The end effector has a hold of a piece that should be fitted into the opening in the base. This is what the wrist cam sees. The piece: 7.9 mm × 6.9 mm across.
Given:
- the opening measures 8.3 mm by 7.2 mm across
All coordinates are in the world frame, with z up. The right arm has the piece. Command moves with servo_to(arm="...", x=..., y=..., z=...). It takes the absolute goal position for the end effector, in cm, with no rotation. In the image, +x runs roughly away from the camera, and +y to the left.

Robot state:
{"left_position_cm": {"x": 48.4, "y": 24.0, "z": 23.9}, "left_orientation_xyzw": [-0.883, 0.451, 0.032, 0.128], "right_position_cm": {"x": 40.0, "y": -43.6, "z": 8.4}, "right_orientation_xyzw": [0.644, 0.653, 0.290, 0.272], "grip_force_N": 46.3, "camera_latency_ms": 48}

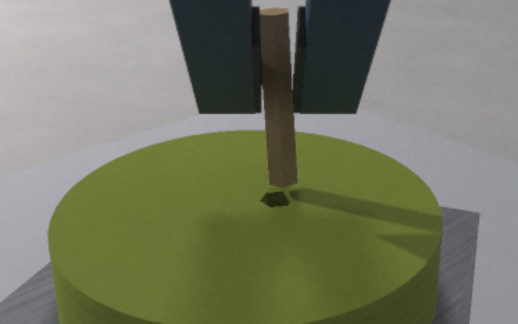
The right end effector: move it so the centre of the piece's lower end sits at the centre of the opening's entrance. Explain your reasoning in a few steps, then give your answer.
Now at {"x": 40.0, "y": -43.6, "z": 8.4}
Move by {"x": -0.4, "y": 0.2, "z": -0.3}
x: 40.0 - 0.4 = 39.6
y: -43.6 + 0.2 = -43.4
z: 8.4 - 0.3 = 8.1
=> servo_to(arm="right", x=39.6, y=-43.4, z=8.1)

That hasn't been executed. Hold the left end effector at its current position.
servo_to(arm="left", x=48.4, y=24.0, z=23.9)

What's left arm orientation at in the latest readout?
[-0.883, 0.451, 0.032, 0.128]
